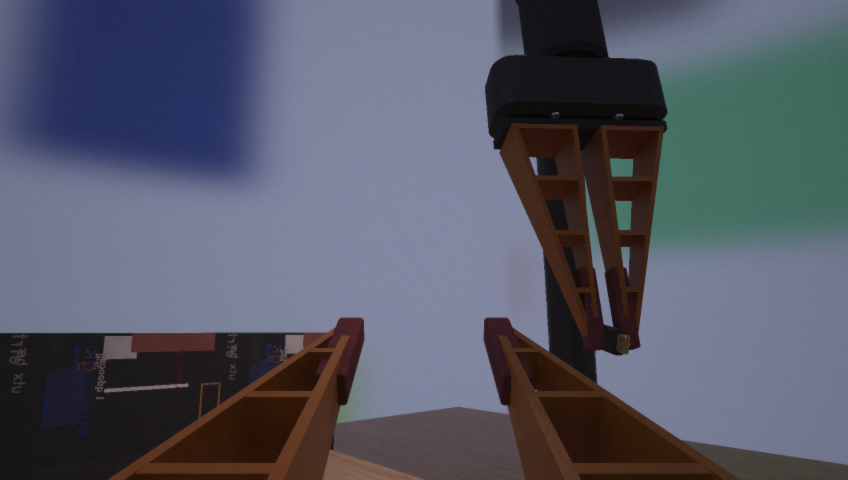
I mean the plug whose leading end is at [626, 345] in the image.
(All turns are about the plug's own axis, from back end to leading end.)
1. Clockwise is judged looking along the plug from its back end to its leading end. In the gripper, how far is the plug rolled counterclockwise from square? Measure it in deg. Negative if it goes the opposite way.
6
